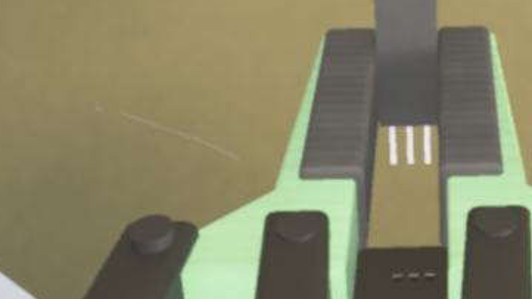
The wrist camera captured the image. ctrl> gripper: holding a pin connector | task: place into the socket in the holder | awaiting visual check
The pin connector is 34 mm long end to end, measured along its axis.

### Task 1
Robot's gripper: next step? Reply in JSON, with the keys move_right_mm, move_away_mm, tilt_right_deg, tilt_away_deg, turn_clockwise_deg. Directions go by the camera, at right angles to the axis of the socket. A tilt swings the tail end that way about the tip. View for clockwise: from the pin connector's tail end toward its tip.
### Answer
{"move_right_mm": -0.1, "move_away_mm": -0.2, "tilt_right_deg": 0, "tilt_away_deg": 0, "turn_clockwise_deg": 0}

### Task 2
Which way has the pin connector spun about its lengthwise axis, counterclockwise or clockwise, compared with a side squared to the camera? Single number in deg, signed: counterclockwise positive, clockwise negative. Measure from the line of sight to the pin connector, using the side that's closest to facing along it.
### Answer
-2
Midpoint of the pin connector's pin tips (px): [410, 162]
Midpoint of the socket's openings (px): [413, 278]
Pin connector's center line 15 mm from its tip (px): [408, 74]
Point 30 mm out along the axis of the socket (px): [408, 115]
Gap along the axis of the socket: 21.7 mm
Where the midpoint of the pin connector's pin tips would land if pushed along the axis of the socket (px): [414, 277]
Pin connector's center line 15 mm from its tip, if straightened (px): [408, 75]
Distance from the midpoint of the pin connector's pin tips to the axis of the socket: 0.2 mm
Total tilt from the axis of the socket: 0°
